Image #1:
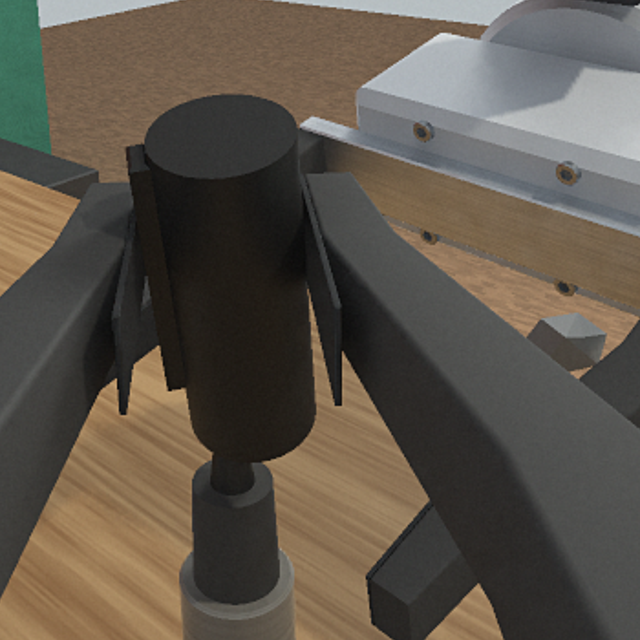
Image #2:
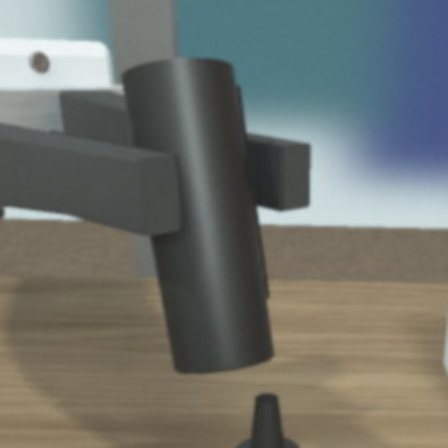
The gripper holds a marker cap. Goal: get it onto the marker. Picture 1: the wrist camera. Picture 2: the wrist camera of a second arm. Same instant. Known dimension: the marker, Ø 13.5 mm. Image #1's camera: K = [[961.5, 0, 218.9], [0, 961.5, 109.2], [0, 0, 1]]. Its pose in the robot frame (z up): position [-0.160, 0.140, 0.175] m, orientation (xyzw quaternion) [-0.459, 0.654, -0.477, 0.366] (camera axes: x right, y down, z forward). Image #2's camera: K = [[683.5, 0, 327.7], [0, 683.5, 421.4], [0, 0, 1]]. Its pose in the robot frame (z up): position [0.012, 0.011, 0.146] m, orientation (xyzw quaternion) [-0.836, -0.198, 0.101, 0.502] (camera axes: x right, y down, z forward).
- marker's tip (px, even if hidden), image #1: (229, 416)
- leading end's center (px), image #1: (253, 411)
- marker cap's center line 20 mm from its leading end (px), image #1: (240, 304)
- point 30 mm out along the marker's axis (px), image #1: (221, 227)
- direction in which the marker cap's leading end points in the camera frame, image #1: [0.10, 0.85, 0.52]
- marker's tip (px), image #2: (266, 398)
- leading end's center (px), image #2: (225, 363)
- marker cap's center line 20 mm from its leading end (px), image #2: (205, 244)
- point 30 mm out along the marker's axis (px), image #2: (264, 222)
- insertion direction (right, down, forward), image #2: [-0.03, 0.88, 0.48]
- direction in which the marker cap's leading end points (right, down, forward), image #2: [0.12, 0.96, 0.26]
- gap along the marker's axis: 5.3 mm
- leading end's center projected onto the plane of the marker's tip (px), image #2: (226, 390)
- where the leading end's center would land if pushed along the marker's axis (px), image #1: (254, 445)
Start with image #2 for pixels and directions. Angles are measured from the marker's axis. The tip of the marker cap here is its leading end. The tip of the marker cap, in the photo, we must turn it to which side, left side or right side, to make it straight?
left
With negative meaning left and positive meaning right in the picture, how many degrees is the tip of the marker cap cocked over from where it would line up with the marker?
7.0°
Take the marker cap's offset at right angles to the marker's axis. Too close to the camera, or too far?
Too far.
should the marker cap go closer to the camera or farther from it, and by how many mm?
closer to the camera, 3.2 mm
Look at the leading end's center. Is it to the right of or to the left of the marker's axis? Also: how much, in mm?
left, 7.0 mm
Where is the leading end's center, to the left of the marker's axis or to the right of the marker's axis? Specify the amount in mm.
left, 7.0 mm
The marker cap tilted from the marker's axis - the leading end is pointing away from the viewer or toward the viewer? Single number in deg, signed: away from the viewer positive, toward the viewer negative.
-14.1
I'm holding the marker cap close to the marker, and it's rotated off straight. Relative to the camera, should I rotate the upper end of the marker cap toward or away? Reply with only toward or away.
toward
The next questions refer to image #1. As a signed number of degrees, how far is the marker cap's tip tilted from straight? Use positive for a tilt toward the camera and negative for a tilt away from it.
-15.4°
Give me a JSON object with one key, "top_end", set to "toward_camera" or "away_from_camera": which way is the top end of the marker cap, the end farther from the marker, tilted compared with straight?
{"top_end": "toward_camera"}
